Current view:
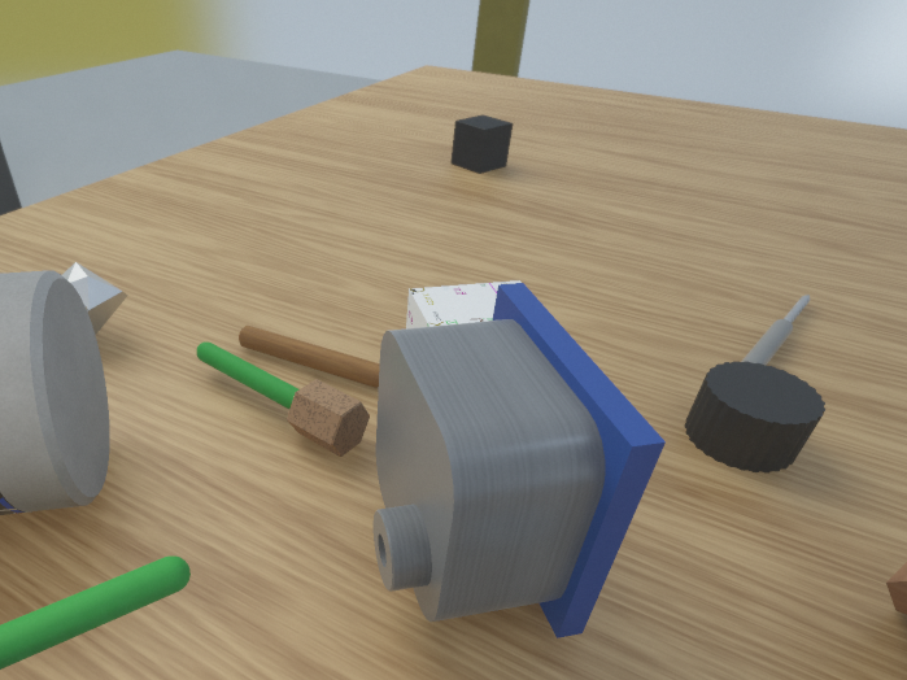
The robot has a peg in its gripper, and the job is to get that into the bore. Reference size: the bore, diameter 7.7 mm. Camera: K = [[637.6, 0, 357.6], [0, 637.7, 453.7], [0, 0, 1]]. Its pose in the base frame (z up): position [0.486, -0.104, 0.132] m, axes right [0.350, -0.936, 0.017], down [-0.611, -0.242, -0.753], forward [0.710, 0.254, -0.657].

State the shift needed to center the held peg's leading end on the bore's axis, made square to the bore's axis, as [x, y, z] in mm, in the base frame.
[3.1, 2.0, -8.9]

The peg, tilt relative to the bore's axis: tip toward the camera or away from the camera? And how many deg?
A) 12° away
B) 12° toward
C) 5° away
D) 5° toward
A

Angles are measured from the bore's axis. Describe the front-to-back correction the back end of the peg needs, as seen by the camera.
Leaning away from the camera

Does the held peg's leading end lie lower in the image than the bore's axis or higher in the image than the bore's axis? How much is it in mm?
3 mm higher

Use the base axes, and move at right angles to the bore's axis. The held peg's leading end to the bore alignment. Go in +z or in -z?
-z

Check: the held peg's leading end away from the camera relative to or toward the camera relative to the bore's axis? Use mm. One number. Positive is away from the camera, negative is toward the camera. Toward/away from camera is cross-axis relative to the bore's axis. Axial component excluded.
-9

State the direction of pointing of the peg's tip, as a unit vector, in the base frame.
[0.79, -0.62, 0.01]
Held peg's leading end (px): (188, 566)
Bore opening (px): (382, 550)
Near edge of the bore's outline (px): (385, 550)
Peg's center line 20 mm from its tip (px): (88, 609)
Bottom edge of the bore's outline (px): (384, 567)
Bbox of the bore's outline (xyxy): [378, 533, 386, 567]
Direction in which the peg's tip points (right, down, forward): [0.85, -0.34, 0.39]
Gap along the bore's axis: 42 mm
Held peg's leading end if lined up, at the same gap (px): (195, 579)
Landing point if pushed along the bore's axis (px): (388, 536)
